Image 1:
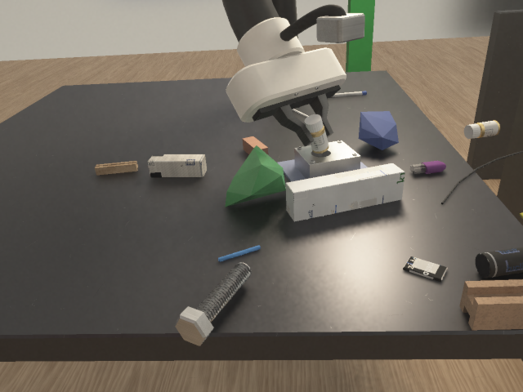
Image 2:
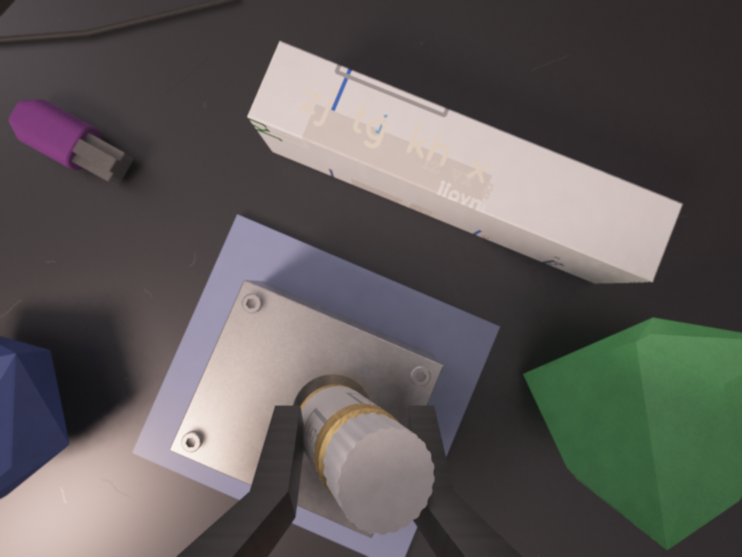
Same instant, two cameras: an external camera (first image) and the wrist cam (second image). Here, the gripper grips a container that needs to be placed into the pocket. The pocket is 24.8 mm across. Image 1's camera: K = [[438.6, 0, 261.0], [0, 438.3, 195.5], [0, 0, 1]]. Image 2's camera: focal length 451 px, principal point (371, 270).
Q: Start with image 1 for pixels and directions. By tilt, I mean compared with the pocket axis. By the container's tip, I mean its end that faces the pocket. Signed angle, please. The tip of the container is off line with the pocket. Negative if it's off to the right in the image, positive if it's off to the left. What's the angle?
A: -13°
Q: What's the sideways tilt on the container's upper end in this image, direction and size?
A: Left, 13°
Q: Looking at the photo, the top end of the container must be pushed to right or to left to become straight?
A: right
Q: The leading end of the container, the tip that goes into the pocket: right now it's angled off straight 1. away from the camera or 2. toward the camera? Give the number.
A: 1
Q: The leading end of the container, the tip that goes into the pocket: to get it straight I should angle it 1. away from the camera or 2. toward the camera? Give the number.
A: 2
